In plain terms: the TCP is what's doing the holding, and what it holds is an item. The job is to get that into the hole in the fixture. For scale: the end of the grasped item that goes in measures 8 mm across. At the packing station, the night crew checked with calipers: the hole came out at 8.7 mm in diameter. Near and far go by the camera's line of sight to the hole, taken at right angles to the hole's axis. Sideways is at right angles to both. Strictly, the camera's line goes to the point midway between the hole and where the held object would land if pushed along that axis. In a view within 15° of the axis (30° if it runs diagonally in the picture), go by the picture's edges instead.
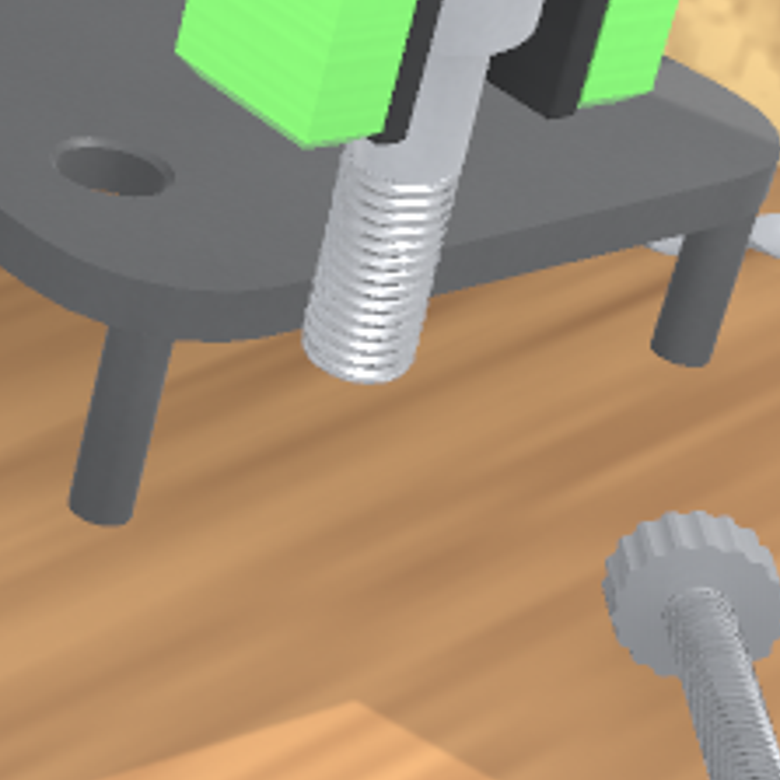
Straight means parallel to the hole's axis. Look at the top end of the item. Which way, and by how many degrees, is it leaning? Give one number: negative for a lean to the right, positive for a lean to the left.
+1.7°

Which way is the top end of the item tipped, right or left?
It's tipped left.

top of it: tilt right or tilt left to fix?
right

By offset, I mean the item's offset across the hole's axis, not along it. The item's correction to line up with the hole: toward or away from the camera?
Away

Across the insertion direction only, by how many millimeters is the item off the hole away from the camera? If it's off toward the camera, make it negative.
-22 mm

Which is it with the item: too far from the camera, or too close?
Too close to the camera, 22 mm.

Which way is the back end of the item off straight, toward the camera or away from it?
Toward the camera, by 11.8°.

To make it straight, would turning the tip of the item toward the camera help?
Yes

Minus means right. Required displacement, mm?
20 mm
